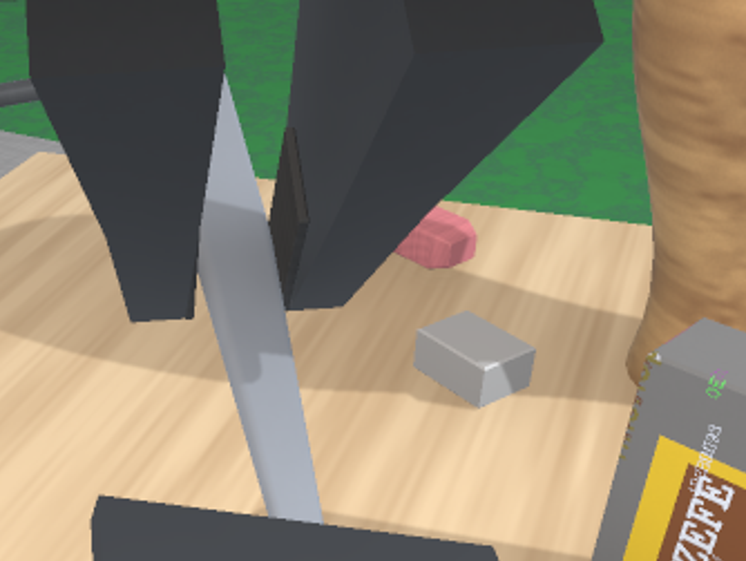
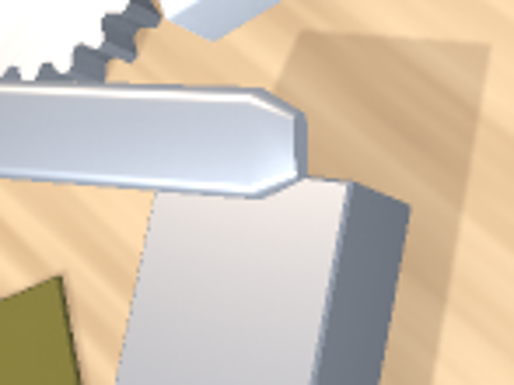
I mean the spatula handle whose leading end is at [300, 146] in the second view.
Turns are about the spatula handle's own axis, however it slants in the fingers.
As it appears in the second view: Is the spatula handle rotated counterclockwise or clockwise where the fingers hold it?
counterclockwise
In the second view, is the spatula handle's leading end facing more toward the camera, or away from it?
toward
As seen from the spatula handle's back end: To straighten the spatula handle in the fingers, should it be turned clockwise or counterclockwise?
counterclockwise
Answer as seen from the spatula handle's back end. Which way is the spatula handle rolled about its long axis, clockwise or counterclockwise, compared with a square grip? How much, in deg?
clockwise, 17°
